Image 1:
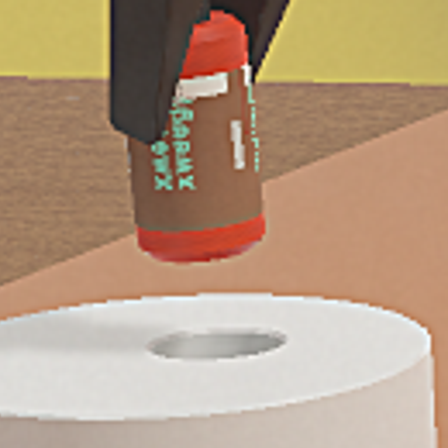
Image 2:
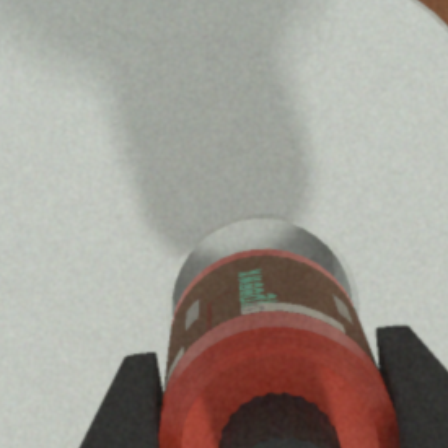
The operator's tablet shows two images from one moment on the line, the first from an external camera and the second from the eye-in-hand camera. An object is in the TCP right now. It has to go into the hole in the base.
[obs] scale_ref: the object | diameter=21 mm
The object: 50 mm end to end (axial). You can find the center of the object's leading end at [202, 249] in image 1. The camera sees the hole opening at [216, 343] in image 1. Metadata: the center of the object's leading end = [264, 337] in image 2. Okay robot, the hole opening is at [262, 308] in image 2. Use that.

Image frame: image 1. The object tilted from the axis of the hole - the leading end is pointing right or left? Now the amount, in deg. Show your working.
Leading end at [202, 249]
20 mm back along its center line: [190, 130]
If it were straight, that would be at [195, 129]
The difference has a component of 5.3 px left
At about 6.19 px/mm, that's 5.3 / 6.19 = 0.9 mm
Its tail end leans asin(0.9 / 20) = 3° that way, so its leading end points right
Answer: right, 3°
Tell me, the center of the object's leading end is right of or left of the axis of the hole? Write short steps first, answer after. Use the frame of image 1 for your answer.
Leading end at [202, 249], hole at [216, 343]
Gap along the axis ≈ 15.8 mm
Pushed straight in, it lands at [208, 343]
Its miss has a component of 8.0 px left
Scale that way ≈ 6.1 px/mm
Offset = 8.0 / 6.1 = 1.3 mm
Answer: left
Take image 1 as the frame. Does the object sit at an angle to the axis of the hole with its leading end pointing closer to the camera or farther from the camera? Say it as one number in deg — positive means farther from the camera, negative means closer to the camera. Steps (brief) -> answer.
If it were straight, the object would be seen about 79° from end-on
It's seen about 77° from end-on
Its tail end leans 79 - 77 = 2° closer to the camera, so its leading end points farther from the camera
Answer: 2
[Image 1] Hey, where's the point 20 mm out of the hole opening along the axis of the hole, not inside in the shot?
[209, 223]
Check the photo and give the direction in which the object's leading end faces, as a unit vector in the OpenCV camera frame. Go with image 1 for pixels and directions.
[0.12, 0.96, 0.24]
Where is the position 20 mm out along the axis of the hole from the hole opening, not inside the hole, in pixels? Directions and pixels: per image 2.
[277, 355]
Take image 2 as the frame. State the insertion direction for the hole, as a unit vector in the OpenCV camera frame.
[0.05, -0.10, 0.99]
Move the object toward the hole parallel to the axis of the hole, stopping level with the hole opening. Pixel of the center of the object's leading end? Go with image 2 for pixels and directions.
[253, 302]
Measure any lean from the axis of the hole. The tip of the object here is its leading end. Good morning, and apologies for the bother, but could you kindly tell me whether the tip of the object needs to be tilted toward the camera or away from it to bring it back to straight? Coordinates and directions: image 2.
Toward
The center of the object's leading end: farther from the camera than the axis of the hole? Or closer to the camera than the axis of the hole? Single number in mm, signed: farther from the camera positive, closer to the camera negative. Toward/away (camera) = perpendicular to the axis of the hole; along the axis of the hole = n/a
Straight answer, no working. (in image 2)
-1.1
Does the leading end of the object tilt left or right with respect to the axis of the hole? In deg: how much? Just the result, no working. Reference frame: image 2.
right, 3°
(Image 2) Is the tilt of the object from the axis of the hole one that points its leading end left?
no
